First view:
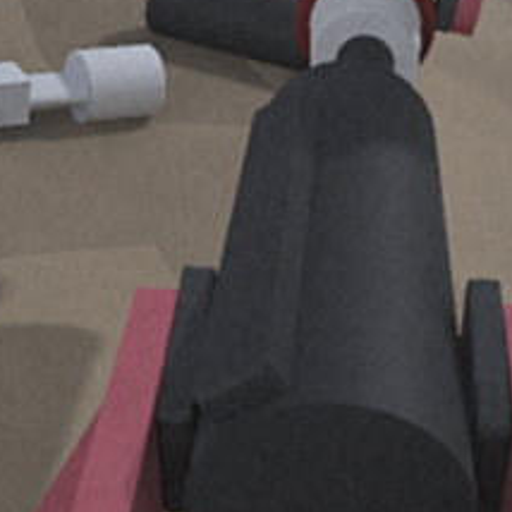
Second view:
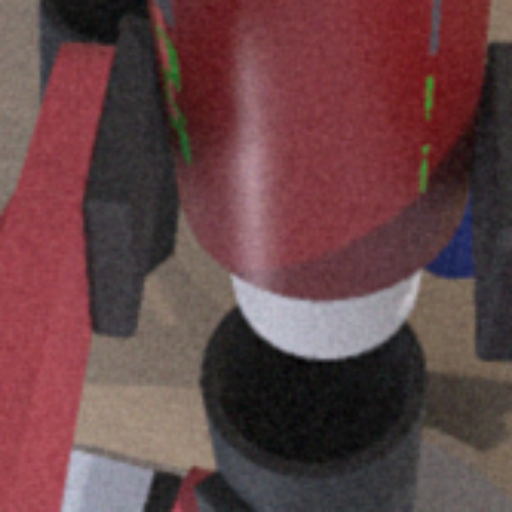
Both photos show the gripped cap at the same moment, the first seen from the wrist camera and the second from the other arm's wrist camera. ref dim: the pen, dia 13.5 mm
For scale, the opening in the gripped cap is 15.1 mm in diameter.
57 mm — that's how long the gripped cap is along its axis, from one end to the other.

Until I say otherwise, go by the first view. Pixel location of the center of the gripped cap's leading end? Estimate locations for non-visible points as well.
x=347, y=140

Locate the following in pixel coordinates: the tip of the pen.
x=364, y=91

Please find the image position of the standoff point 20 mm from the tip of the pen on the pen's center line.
x=363, y=169

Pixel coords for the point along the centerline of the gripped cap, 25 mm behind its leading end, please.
x=342, y=262

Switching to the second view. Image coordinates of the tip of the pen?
x=327, y=331

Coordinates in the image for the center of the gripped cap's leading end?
x=313, y=374

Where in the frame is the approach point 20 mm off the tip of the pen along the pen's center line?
x=330, y=432

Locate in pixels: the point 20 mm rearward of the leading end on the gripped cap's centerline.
x=317, y=462

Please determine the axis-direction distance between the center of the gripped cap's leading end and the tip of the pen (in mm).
11.0

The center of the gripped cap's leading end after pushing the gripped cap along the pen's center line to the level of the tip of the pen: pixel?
x=310, y=314

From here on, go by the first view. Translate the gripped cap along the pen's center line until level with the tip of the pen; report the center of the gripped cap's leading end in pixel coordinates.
x=349, y=100

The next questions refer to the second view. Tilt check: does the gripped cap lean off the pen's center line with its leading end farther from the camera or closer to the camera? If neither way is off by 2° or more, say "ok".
ok

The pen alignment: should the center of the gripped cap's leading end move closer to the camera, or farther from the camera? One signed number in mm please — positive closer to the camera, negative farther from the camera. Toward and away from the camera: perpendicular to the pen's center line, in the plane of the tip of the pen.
1.5
